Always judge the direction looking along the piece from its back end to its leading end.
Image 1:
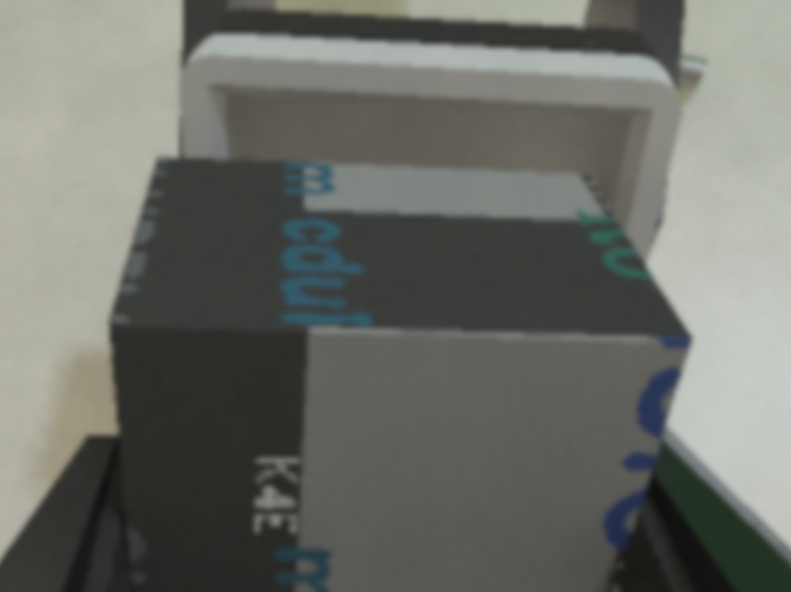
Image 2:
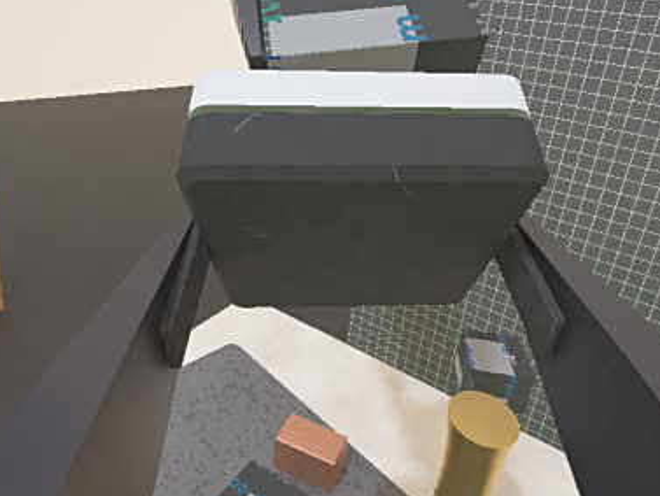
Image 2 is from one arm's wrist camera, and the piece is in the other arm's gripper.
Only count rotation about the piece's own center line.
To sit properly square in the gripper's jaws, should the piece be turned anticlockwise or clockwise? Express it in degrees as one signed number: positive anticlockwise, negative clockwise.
2
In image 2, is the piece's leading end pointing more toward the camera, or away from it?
Toward
